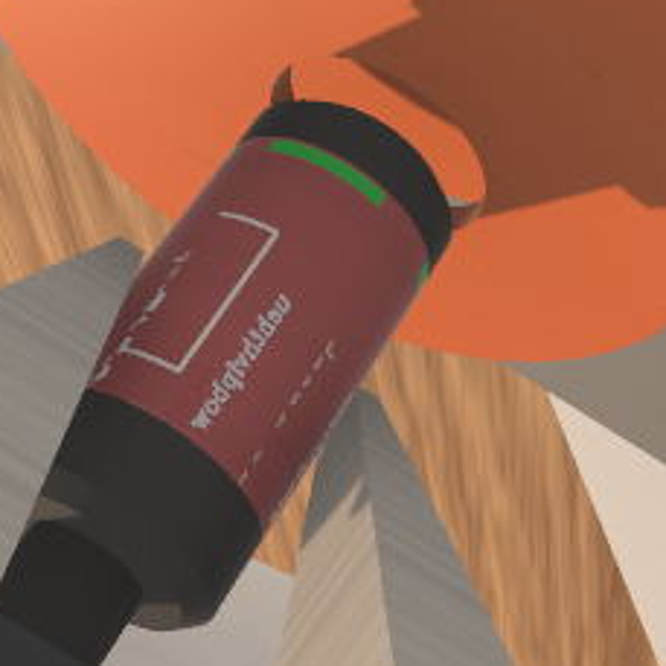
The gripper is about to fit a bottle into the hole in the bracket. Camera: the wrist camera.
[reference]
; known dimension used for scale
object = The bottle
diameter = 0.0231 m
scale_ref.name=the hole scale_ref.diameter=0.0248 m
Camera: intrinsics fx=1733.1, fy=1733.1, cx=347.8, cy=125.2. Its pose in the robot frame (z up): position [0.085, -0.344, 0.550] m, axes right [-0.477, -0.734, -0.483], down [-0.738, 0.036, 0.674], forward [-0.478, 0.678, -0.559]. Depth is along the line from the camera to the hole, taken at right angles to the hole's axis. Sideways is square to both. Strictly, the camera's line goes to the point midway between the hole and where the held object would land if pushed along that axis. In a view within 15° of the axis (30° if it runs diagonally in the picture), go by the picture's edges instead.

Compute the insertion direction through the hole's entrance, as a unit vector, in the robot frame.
[0.00, 0.00, -1.00]
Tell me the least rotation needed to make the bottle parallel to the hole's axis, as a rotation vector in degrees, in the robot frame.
[0, 0, 0]
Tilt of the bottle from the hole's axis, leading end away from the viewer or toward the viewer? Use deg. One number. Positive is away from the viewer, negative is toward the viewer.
0
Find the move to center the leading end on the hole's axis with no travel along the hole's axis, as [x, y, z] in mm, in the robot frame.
[0.0, 0.0, 0.0]
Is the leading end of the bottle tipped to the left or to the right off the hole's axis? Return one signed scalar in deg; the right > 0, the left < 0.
0
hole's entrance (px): (375, 148)
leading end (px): (359, 171)
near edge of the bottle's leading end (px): (390, 127)
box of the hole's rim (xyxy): [271, 56, 484, 234]
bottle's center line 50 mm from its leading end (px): (76, 577)
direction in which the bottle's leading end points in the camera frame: [0.48, -0.67, 0.56]
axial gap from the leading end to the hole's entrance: 3 mm
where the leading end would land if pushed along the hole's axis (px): (375, 148)
